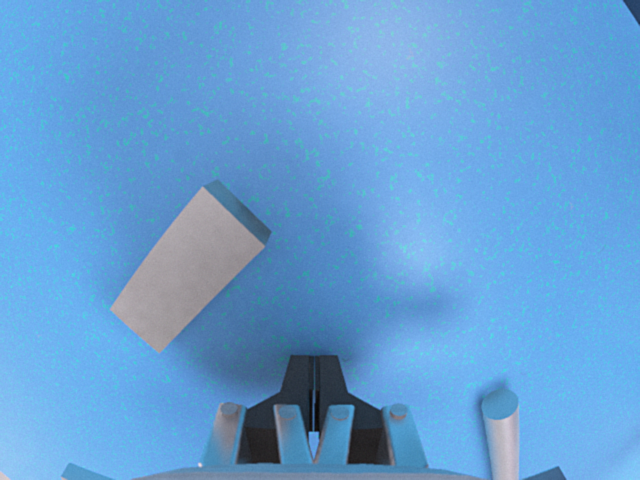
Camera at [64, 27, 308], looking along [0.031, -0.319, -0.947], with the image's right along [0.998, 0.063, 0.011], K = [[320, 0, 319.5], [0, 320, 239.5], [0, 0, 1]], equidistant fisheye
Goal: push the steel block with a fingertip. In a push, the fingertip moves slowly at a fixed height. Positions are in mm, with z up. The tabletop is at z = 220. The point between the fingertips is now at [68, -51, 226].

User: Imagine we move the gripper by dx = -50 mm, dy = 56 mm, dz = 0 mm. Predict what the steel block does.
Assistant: It slides, and turns counterclockwise by about 45° (seen from above).

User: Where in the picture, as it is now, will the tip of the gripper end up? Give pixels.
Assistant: [152, 210]

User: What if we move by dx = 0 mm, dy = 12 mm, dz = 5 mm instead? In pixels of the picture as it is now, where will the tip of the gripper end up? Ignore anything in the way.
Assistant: [316, 361]

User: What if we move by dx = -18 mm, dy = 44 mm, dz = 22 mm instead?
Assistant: [241, 294]
